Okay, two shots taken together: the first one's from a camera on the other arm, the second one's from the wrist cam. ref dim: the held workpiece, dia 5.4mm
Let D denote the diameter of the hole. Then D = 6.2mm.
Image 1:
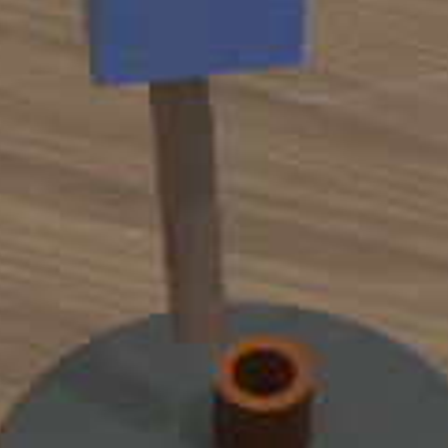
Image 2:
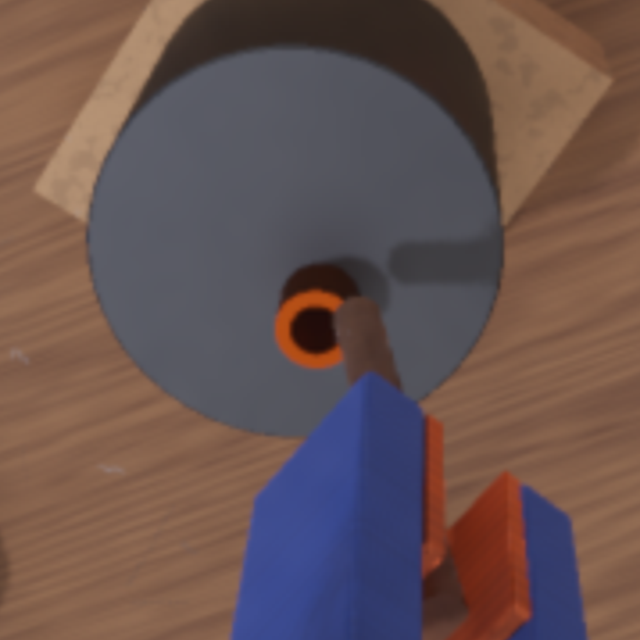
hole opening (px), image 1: (263, 372)
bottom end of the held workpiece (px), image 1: (200, 334)
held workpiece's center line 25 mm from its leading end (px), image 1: (181, 111)
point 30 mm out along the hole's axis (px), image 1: (269, 141)
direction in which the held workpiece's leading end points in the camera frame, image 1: [0.02, 0.84, 0.54]
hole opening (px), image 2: (316, 330)
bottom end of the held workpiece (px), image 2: (357, 318)
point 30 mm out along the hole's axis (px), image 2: (299, 449)
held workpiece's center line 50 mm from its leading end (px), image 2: (426, 575)
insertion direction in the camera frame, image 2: [-0.05, -0.41, 0.91]
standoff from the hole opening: 5 mm
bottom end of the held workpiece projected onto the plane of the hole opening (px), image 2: (359, 302)
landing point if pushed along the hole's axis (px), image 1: (199, 367)
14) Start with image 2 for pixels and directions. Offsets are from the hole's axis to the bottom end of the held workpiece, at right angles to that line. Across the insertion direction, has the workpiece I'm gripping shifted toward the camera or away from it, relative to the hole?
It has shifted toward the camera.
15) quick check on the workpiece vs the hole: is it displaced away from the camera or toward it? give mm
toward the camera, 4 mm
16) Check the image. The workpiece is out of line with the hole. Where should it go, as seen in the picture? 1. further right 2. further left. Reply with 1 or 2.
2
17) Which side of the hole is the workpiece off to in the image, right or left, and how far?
Right, 4 mm
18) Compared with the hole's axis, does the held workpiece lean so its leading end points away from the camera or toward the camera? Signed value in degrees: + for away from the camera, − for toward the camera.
-3
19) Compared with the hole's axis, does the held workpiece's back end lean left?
no
